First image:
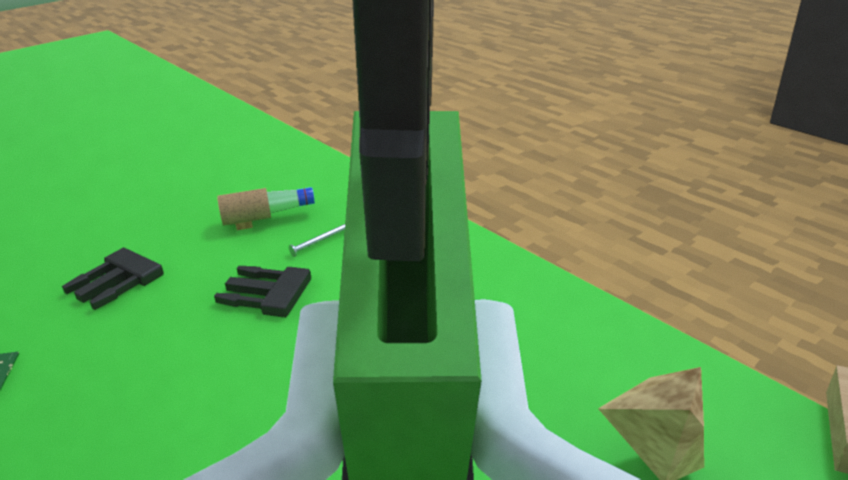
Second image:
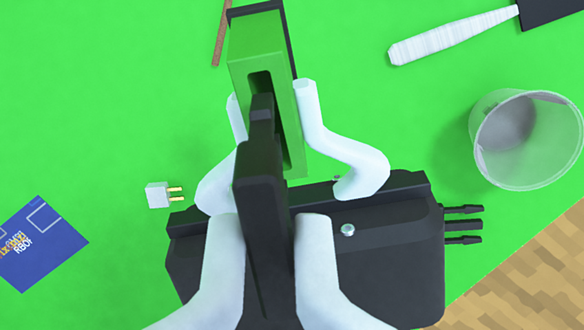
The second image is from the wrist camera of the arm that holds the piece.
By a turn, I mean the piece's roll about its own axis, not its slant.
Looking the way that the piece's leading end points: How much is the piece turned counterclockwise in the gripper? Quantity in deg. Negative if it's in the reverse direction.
9
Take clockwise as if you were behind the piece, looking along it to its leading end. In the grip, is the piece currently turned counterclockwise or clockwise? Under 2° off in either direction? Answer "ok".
counterclockwise
